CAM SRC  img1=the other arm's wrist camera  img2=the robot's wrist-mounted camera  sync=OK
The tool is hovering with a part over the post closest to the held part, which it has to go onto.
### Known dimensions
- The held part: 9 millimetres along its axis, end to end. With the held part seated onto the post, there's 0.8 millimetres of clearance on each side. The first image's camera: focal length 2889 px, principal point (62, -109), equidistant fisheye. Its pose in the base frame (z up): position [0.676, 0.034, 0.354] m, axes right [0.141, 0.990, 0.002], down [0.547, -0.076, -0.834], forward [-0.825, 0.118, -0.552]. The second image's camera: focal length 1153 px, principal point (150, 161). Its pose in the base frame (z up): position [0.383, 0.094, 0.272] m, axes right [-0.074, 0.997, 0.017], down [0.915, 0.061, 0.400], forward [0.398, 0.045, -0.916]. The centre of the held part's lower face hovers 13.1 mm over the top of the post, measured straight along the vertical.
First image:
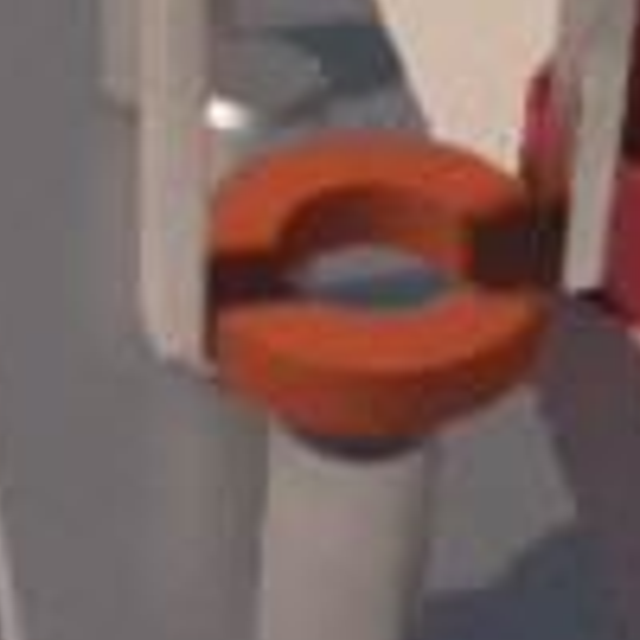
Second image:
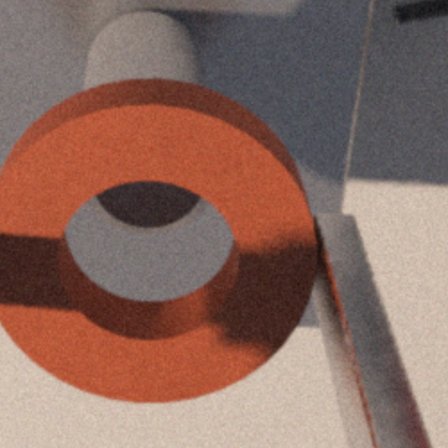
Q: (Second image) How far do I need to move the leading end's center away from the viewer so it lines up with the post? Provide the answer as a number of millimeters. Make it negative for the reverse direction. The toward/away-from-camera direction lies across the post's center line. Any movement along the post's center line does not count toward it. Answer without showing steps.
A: -1

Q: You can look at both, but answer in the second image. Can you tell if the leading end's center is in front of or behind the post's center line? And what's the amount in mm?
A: 1 mm behind

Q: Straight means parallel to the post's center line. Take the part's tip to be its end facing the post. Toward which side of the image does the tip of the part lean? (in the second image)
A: Right

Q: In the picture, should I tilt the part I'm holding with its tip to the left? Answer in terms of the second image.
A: Yes
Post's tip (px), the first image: (360, 389)
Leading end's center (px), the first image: (370, 309)
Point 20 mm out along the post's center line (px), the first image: (372, 255)
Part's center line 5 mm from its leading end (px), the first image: (371, 275)
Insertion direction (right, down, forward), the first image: [0.00, 0.83, 0.55]
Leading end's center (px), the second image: (149, 227)
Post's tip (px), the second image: (148, 176)
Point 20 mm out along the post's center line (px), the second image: (151, 245)
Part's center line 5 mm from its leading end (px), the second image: (148, 246)
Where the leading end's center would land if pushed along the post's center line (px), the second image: (148, 183)
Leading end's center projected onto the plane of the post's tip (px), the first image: (362, 396)

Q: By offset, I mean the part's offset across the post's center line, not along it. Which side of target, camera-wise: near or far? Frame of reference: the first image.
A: Near.

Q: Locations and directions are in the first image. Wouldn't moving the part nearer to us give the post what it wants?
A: No
